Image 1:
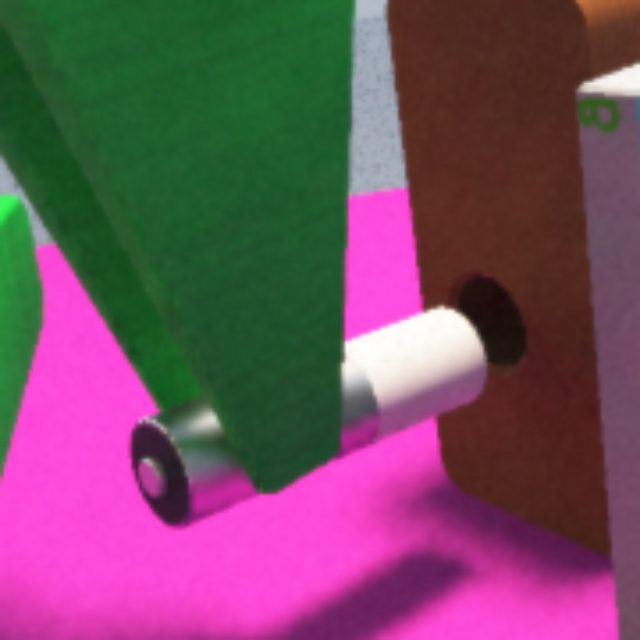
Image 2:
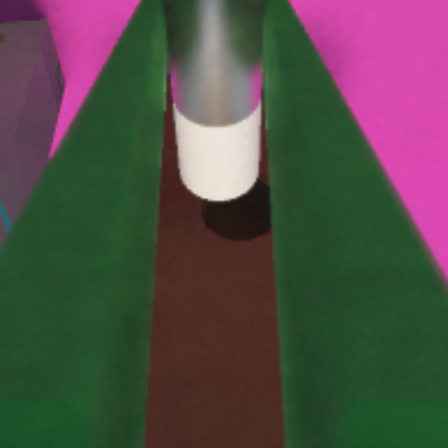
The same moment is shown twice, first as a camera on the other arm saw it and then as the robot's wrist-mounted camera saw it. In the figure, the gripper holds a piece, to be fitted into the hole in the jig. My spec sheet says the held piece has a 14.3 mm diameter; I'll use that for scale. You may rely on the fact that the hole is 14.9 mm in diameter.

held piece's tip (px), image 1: (453, 354)
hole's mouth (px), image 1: (486, 324)
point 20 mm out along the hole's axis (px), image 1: (386, 371)
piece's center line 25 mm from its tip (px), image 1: (319, 409)
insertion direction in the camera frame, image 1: [0.74, -0.30, 0.60]
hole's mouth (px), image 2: (238, 202)
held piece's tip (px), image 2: (219, 167)
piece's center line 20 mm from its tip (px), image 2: (216, 94)
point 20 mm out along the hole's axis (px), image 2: (241, 131)
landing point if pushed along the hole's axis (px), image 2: (219, 201)
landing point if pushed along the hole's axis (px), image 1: (503, 330)
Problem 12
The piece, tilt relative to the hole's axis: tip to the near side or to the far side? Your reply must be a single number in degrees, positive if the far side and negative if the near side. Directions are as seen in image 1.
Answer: 3
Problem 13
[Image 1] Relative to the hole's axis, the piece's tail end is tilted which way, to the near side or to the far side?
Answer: near side
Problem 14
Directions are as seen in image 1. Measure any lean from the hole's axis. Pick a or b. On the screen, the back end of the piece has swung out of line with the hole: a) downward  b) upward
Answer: b
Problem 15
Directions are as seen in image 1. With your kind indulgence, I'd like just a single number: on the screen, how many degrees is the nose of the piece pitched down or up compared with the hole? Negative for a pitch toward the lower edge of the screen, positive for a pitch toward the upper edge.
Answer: -2°
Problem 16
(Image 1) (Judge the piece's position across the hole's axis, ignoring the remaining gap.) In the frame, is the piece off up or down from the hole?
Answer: down
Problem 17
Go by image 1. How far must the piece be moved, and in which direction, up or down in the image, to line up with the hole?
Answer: 2 mm up
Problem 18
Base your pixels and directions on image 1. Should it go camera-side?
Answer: No.
